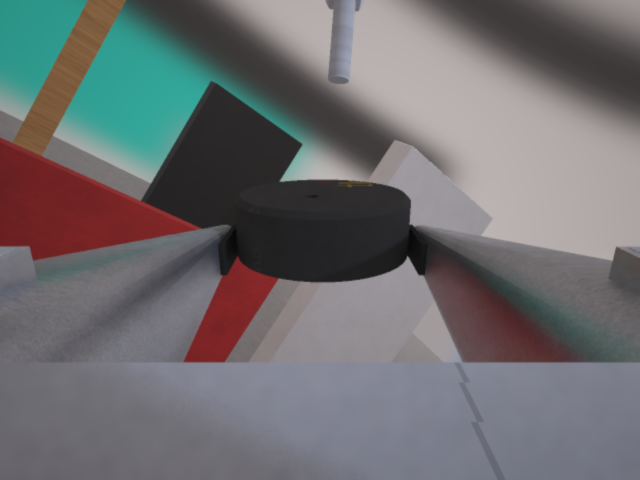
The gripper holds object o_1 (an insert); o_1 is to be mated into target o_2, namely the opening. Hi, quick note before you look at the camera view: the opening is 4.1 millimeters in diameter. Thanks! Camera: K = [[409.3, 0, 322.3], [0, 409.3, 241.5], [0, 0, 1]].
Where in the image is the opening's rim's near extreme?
(310, 198)
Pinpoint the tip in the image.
(338, 80)
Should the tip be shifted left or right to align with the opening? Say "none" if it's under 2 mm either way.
left
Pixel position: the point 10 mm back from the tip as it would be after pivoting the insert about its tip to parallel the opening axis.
(339, 13)
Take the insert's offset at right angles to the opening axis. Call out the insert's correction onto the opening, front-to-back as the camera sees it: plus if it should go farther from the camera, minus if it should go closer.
+29.5 mm
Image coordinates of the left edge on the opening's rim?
(302, 196)
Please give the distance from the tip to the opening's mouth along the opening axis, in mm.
25.6
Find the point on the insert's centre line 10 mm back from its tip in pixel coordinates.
(343, 19)
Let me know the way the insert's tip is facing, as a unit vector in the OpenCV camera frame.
[-0.08, 1.00, 0.03]
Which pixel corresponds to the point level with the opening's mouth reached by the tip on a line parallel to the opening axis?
(337, 228)
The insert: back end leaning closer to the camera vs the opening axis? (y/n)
no
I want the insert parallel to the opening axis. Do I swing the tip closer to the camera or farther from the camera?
farther
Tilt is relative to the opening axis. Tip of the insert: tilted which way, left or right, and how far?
5° to the left
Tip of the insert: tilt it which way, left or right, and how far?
5° to the right
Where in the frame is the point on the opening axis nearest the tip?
(309, 89)
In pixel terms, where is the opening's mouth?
(310, 196)
